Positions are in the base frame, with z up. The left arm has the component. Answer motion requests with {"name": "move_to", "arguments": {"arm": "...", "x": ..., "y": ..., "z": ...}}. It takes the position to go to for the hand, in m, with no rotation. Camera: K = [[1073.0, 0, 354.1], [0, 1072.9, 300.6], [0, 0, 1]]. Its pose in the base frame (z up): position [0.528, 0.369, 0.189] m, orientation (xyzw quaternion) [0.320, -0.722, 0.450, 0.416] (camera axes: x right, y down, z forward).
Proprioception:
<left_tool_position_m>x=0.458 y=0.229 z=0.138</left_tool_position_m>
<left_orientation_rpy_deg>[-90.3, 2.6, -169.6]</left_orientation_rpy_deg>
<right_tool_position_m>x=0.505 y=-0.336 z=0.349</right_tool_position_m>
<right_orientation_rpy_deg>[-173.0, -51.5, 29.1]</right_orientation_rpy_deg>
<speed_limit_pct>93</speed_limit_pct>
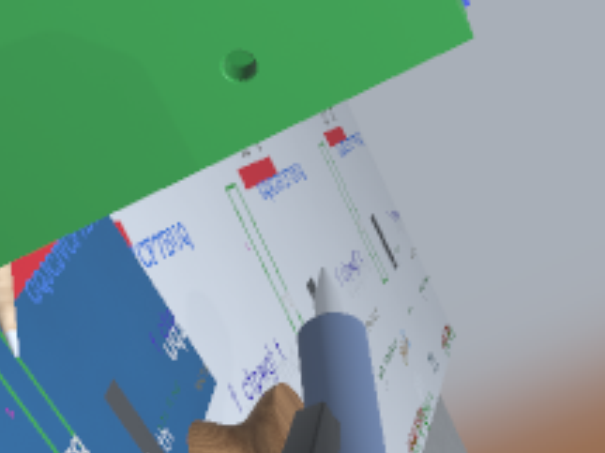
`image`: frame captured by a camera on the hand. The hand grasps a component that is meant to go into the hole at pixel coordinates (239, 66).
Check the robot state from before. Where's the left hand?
x=0.458 y=0.229 z=0.138
